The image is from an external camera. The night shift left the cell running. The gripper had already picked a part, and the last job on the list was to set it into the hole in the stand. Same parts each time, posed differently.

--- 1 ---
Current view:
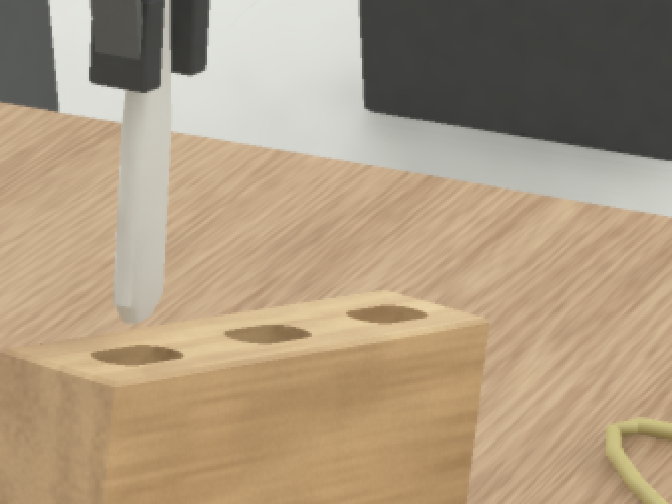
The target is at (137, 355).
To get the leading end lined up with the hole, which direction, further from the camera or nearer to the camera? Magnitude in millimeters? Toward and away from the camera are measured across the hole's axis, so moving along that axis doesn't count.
further, 2.8 mm
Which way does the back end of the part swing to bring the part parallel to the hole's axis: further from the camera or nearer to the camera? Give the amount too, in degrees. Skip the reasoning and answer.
further, 3°
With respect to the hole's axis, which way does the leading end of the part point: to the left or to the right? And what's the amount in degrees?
right, 3°
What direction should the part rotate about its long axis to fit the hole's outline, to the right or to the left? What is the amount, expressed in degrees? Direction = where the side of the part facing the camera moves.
left, 18°
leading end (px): (137, 317)
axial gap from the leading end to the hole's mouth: 7.8 mm

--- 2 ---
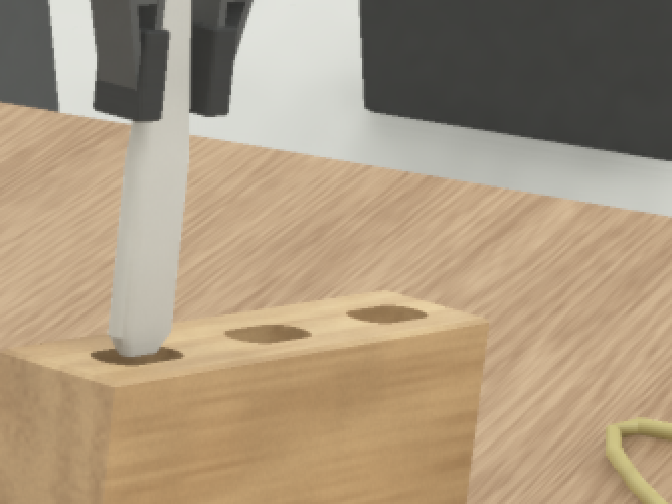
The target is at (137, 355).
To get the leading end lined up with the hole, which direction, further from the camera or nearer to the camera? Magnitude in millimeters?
0.0 mm
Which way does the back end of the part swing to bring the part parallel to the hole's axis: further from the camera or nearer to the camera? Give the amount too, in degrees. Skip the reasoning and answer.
0°
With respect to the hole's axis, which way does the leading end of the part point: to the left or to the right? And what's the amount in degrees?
0°
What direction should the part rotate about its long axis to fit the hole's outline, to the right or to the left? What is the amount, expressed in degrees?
0°
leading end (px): (137, 352)
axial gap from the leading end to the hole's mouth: 0.5 mm

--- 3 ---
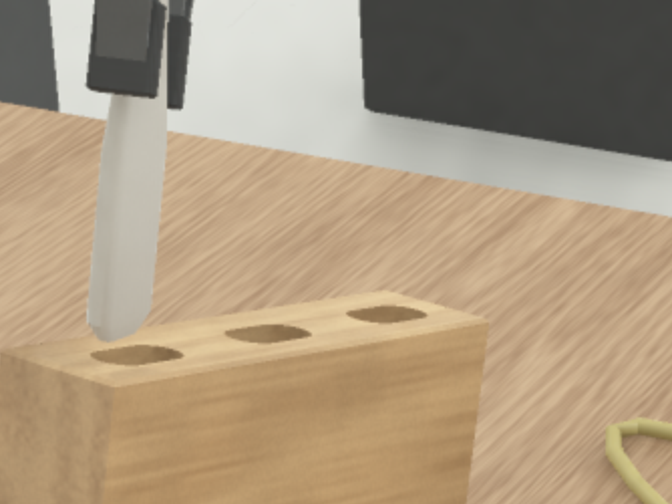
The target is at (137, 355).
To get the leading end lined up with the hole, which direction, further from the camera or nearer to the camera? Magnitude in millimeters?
further, 9.5 mm
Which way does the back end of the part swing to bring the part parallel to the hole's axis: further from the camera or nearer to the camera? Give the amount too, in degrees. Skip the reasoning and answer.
further, 10°
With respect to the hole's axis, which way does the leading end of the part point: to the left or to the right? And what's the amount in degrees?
0°
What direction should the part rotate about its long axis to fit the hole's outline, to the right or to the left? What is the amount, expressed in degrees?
left, 1°
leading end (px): (116, 335)
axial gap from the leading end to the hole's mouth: 5.7 mm

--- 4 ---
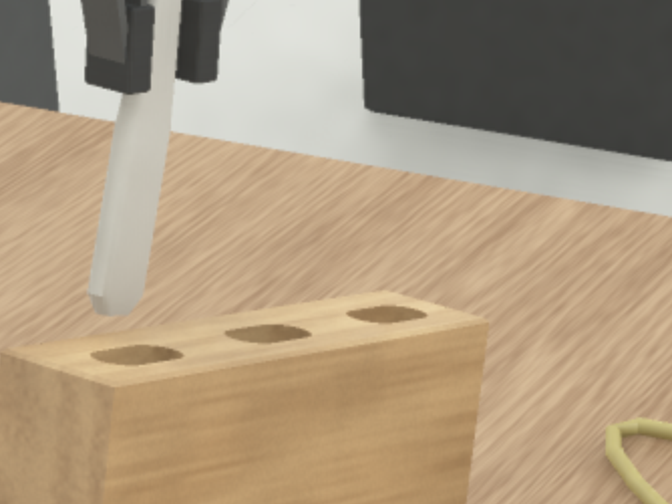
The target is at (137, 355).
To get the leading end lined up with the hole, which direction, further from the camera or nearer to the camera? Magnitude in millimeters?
nearer, 29.6 mm
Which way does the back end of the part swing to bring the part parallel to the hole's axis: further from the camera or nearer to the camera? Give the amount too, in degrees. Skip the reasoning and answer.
nearer, 5°
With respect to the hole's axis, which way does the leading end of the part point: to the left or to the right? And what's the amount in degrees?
left, 4°
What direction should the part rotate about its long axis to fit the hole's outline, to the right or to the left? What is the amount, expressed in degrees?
left, 7°
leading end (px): (112, 313)
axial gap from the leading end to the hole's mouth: 0.6 mm

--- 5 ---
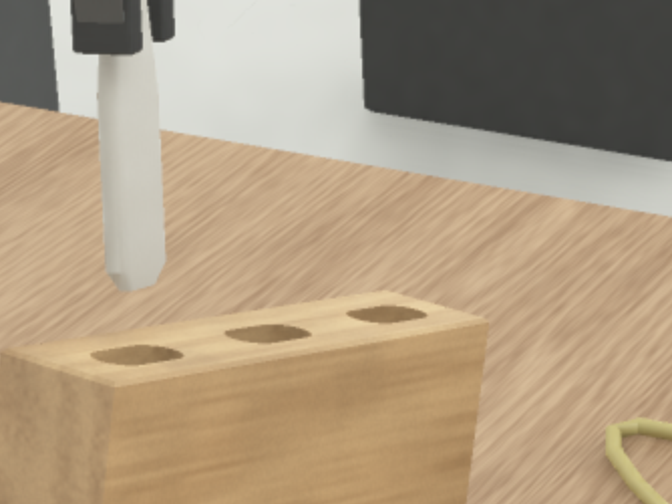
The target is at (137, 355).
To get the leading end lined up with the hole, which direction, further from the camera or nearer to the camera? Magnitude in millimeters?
nearer, 10.5 mm
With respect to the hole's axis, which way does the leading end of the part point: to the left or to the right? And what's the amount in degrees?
right, 8°
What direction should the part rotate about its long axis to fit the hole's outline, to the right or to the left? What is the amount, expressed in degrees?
left, 4°
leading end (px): (136, 286)
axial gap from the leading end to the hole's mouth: 10.7 mm

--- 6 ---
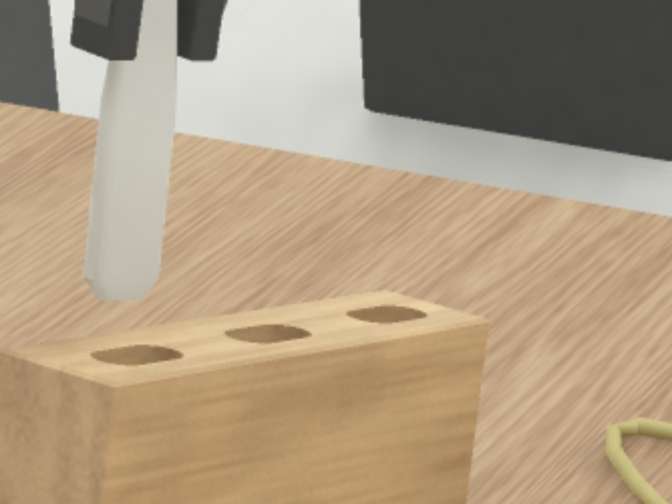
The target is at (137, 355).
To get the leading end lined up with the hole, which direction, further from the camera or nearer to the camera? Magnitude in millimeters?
further, 6.2 mm
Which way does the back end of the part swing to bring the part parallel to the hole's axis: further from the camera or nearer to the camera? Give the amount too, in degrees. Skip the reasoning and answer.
nearer, 1°
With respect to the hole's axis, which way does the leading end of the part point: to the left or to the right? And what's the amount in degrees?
0°
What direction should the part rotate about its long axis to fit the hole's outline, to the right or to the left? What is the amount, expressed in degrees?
right, 18°
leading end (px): (119, 298)
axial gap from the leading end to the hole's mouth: 11.8 mm

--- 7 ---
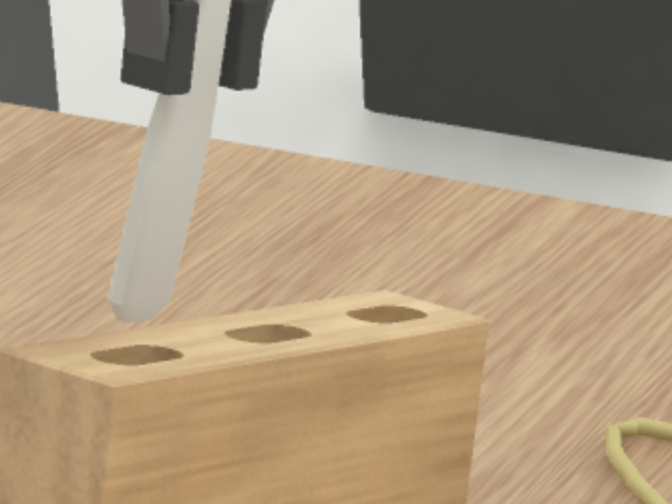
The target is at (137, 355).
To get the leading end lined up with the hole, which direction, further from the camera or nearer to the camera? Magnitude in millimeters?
further, 6.1 mm
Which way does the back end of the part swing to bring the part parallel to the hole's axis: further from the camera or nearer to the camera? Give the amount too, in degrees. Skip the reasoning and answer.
further, 6°
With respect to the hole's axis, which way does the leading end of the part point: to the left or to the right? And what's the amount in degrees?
left, 7°
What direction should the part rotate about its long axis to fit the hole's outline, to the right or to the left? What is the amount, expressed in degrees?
0°
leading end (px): (134, 318)
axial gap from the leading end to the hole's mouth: 8.5 mm

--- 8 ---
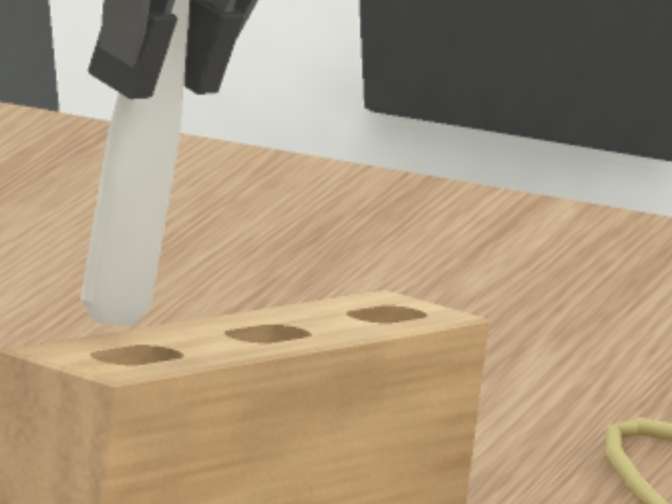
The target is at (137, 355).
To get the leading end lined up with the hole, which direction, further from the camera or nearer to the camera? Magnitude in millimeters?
nearer, 5.1 mm
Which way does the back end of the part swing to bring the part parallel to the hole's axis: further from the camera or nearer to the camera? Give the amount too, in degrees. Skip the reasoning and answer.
nearer, 5°
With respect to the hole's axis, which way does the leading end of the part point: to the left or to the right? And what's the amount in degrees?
left, 4°
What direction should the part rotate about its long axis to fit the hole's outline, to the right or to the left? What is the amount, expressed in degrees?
right, 12°
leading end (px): (112, 323)
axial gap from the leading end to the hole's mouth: 4.5 mm
